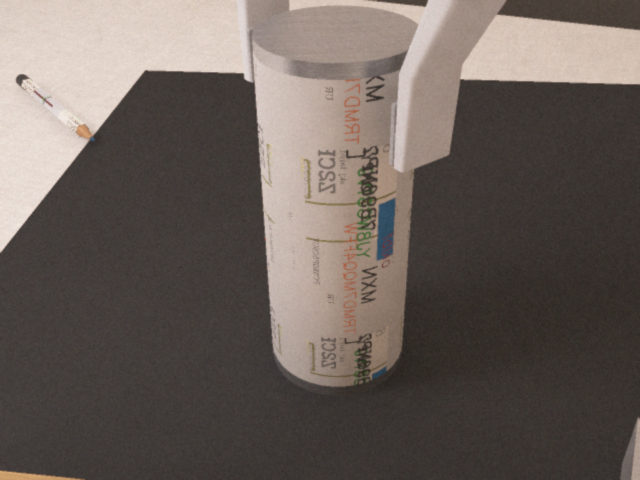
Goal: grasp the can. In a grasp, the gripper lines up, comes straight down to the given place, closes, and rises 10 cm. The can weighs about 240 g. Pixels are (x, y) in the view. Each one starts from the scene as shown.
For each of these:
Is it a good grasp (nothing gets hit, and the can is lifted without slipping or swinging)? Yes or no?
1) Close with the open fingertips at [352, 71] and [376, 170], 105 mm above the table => Yes
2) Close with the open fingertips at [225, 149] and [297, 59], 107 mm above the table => No
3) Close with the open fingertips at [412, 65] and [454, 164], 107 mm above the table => No
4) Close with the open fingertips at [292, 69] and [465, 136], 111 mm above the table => Yes
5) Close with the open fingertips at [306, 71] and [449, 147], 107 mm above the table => Yes
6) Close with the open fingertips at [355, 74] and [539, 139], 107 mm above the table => No
